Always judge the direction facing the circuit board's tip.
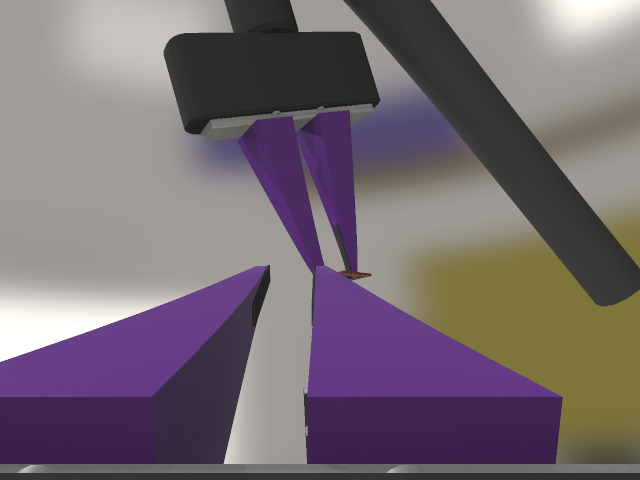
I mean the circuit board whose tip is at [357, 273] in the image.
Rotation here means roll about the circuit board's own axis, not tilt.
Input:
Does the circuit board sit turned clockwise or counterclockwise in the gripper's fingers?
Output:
clockwise

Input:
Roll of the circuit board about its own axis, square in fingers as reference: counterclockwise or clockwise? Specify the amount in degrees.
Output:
clockwise, 20 deg

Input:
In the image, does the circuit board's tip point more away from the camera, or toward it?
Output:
toward
